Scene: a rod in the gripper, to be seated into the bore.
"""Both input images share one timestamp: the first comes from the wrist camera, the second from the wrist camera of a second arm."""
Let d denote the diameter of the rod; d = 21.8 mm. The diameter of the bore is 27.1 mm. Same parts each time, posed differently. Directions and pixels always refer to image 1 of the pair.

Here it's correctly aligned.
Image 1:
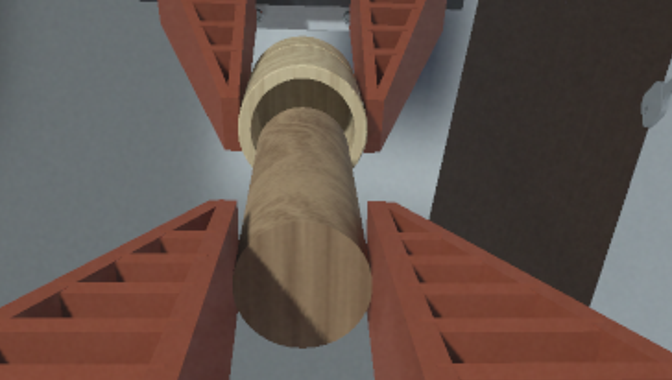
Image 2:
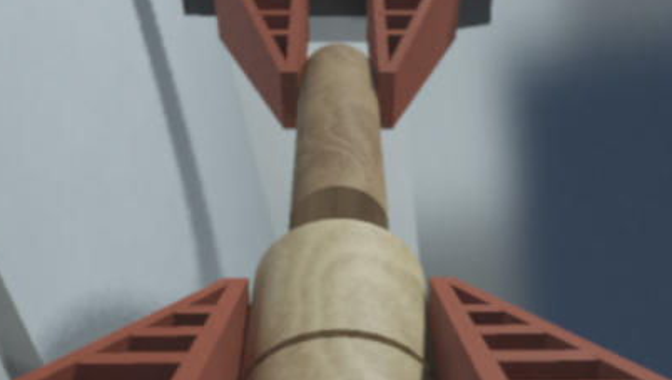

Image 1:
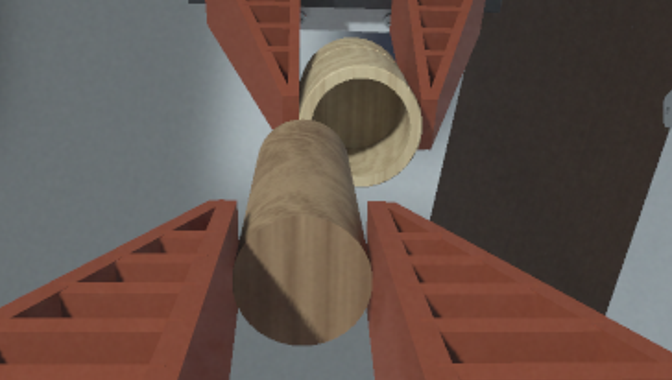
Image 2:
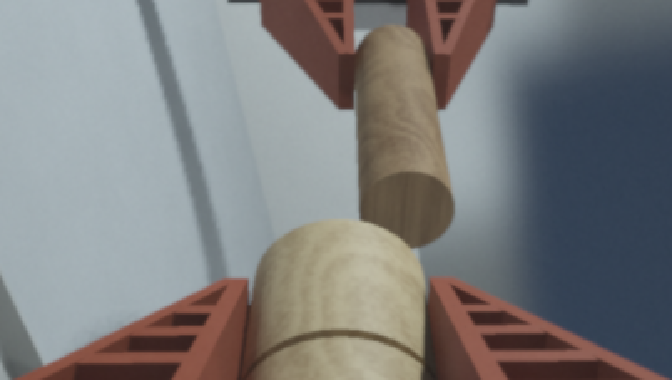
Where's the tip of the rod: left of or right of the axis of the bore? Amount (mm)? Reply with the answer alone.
left, 16 mm
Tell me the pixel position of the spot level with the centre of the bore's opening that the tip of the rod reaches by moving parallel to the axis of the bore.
(303, 133)

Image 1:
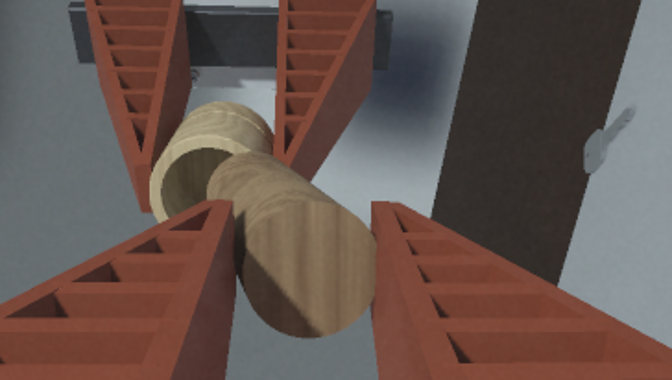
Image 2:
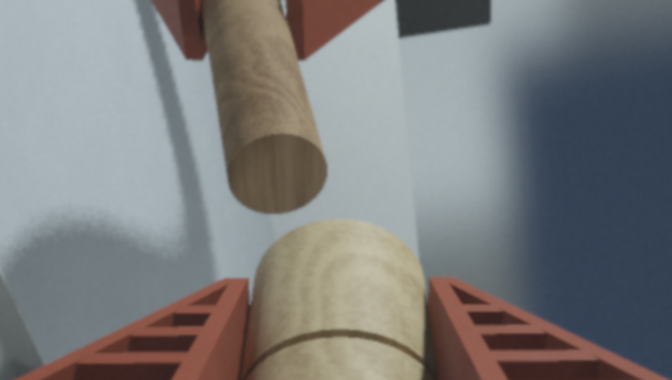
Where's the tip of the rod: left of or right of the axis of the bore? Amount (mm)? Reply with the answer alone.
right, 10 mm
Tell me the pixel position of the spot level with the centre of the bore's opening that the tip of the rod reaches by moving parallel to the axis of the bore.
(258, 166)

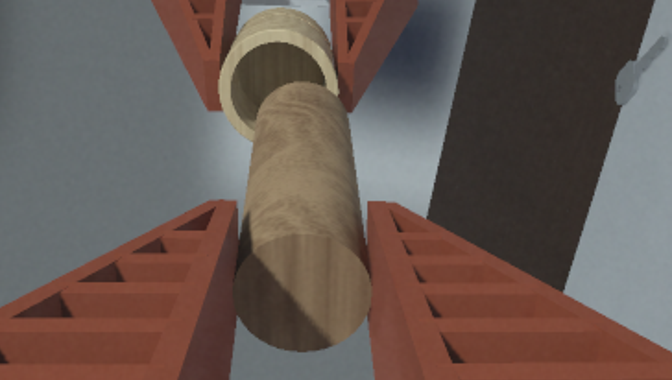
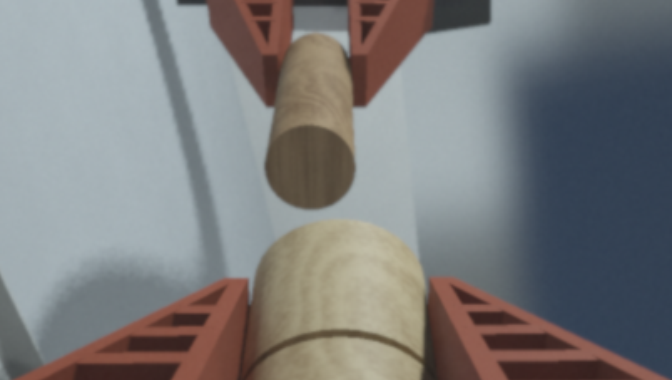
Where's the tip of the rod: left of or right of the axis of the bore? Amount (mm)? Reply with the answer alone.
right, 7 mm
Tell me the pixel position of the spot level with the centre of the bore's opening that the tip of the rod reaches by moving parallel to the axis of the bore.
(302, 87)

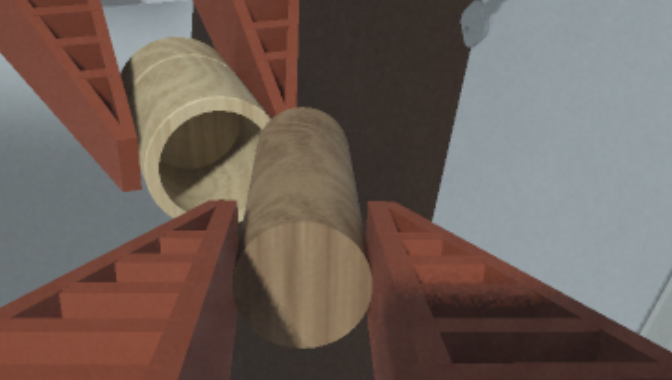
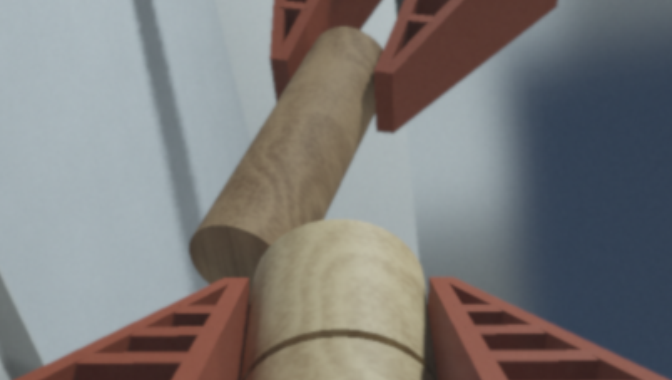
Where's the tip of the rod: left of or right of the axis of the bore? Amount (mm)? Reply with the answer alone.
right, 20 mm
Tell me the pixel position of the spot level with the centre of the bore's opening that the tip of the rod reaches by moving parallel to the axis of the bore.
(297, 146)

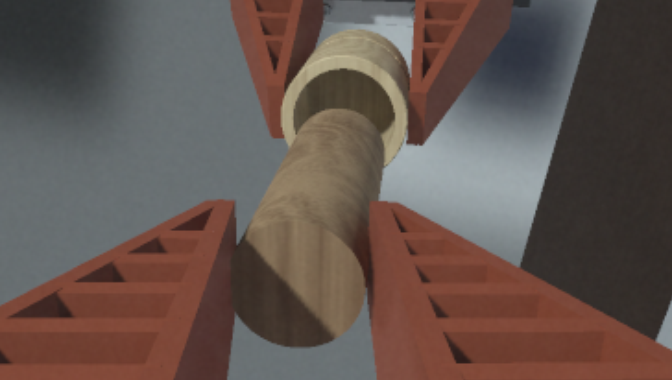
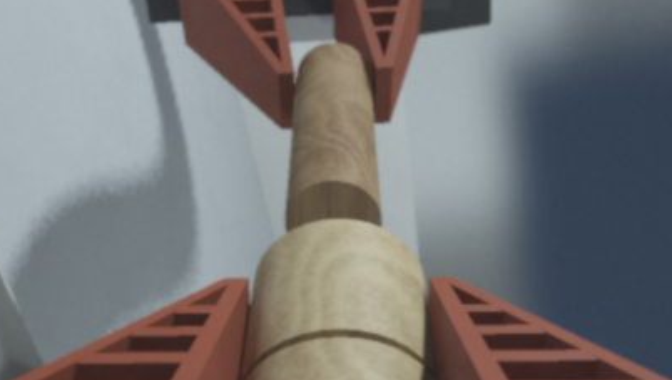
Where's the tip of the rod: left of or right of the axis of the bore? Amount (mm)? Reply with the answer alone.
right, 1 mm
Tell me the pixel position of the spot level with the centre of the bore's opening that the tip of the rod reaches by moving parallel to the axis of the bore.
(348, 127)
